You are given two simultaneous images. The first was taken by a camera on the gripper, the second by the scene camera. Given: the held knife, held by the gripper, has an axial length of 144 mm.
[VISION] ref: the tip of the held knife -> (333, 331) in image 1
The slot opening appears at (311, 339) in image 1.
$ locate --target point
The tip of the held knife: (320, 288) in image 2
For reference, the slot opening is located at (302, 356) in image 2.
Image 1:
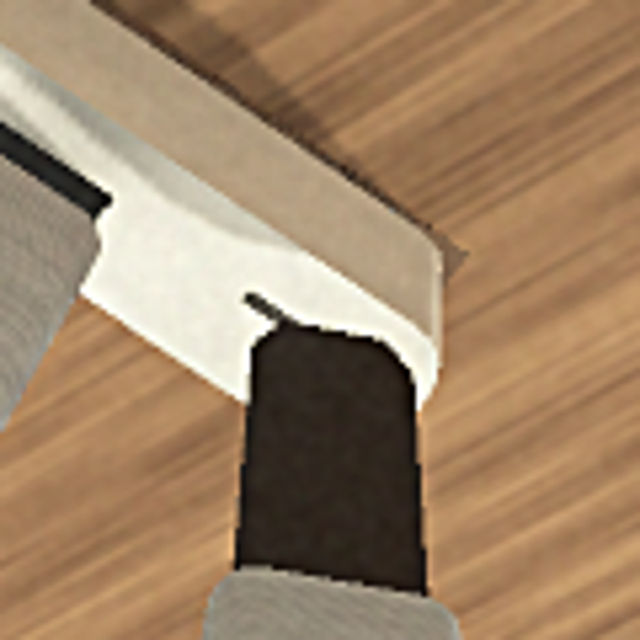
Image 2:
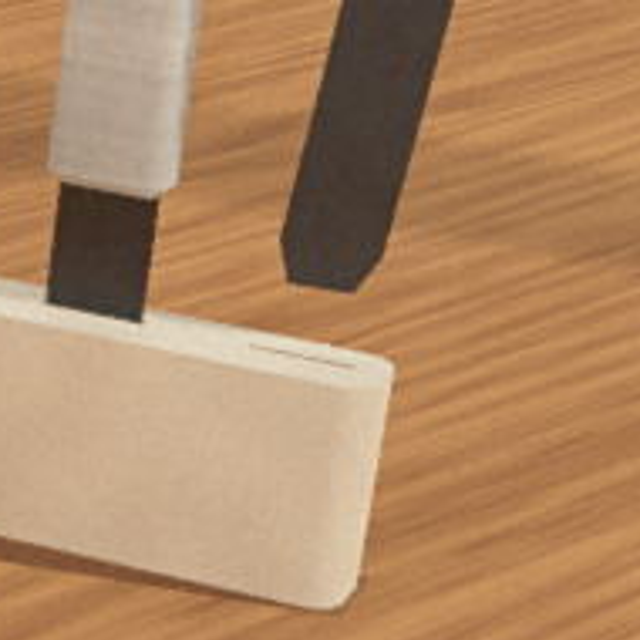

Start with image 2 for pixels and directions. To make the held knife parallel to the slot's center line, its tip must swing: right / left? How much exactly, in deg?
5° right
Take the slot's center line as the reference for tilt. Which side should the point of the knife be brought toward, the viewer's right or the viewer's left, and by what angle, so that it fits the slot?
The viewer's right, 5°
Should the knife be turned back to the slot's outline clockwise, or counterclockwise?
clockwise
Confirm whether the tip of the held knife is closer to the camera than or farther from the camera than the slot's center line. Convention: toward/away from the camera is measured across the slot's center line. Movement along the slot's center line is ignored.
Farther
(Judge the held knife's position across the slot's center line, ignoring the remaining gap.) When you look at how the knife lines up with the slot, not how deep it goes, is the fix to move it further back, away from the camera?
No
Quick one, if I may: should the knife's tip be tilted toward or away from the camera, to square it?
Toward
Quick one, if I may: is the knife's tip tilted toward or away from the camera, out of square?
Away
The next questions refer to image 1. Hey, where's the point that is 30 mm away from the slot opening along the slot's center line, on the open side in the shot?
(293, 427)
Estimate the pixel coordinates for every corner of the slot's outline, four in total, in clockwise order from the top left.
(249, 289), (381, 377), (372, 389), (241, 301)
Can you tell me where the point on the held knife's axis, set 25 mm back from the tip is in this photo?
(332, 432)
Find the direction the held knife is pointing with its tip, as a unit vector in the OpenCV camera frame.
[-0.03, -0.44, 0.90]
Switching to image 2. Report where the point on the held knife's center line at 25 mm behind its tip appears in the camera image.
(354, 162)
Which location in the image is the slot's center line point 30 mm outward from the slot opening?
(327, 198)
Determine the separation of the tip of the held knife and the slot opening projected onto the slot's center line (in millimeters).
11.4
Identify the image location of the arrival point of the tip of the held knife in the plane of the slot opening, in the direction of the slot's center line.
(310, 347)
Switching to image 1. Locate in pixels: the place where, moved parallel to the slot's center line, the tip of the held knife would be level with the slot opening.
(338, 301)
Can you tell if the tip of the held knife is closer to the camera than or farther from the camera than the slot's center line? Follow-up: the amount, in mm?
5.6 mm closer
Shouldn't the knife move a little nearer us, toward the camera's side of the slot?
No
